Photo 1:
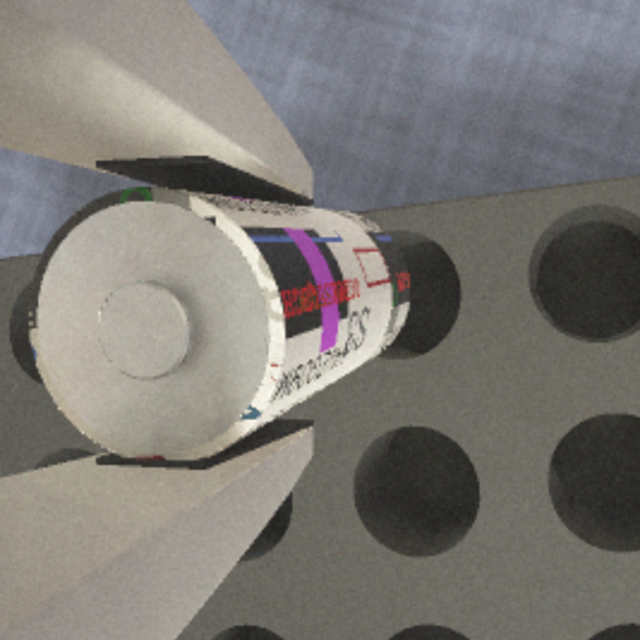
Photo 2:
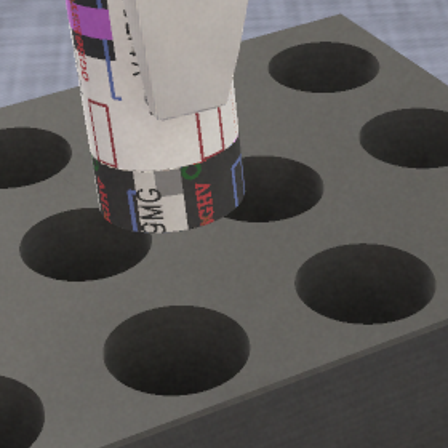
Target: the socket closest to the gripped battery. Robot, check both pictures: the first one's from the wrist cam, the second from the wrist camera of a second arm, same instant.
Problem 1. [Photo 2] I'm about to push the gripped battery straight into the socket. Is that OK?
Not yet. Swing the gripped battery's rear end 3.8° right and 5.2° to the near side, pivoting on its tip. Shift the gripped battery 1.0 mm left. Then push it straight in.
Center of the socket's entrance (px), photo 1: (397, 294)
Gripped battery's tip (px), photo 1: (334, 289)
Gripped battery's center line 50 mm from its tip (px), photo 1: (149, 329)
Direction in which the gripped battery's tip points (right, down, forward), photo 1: [0.16, -0.11, 0.98]
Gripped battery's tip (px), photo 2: (172, 199)
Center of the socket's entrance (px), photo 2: (176, 348)
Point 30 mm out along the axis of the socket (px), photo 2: (167, 215)
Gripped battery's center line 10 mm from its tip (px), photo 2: (165, 148)
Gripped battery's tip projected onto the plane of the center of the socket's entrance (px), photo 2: (181, 347)
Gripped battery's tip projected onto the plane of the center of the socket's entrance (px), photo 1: (392, 294)
